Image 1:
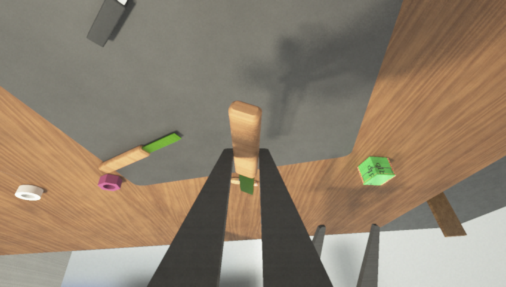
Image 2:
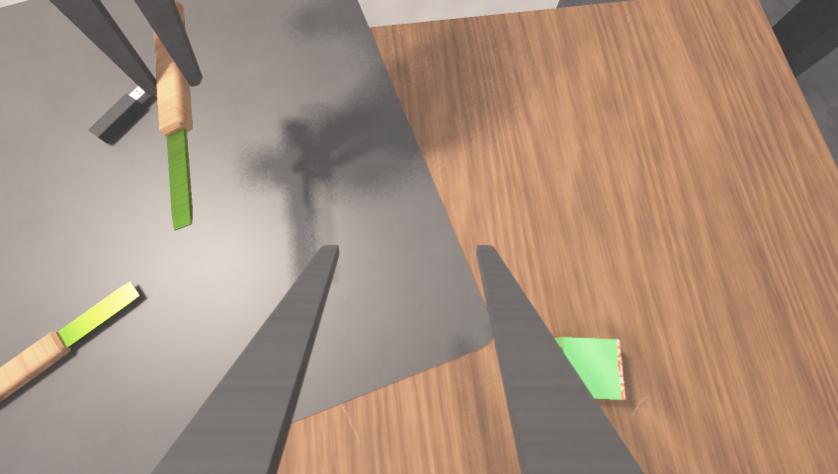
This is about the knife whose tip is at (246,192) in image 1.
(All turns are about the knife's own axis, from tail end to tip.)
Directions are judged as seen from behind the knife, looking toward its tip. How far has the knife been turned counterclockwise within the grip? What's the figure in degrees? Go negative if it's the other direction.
-20
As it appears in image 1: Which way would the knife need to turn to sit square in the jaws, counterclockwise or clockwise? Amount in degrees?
20° counterclockwise
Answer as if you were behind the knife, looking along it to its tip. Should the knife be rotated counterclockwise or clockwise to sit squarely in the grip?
Counterclockwise
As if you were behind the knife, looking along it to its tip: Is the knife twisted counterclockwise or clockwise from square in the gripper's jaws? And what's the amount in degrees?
20° clockwise
